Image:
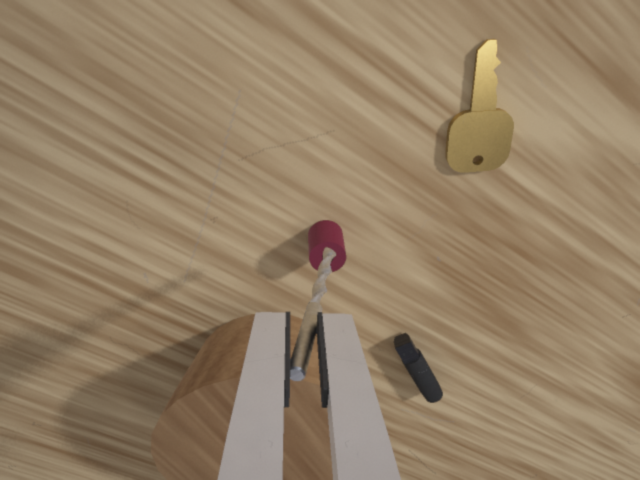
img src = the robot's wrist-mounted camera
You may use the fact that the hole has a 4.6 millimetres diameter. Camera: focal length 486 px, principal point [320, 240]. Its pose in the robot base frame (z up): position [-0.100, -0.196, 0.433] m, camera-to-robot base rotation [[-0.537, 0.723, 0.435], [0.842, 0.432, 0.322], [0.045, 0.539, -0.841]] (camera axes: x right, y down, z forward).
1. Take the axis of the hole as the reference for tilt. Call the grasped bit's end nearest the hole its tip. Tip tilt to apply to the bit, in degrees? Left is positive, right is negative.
+11°

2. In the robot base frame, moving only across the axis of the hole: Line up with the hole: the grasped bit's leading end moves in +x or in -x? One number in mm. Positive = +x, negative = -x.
15

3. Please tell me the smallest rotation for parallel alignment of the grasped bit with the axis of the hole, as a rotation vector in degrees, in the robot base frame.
[-12, -1, 0]

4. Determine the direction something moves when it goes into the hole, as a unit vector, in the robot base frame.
[0.00, 0.00, -1.00]

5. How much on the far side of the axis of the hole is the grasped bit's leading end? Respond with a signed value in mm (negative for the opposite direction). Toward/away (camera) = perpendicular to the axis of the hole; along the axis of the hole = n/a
-18

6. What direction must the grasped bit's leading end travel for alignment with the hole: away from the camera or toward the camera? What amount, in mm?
Away, 18 mm

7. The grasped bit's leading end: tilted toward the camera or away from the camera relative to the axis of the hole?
Away

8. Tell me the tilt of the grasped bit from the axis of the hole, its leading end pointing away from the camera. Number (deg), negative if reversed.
7

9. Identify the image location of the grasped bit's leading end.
[330, 251]

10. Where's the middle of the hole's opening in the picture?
[327, 257]

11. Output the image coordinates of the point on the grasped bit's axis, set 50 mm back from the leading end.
[301, 354]

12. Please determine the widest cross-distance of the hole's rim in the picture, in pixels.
12 px

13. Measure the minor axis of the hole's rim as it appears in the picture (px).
10 px

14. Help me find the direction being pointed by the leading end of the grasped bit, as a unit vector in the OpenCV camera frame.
[0.15, -0.45, 0.88]

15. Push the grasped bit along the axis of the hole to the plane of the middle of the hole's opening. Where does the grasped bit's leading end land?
[326, 216]
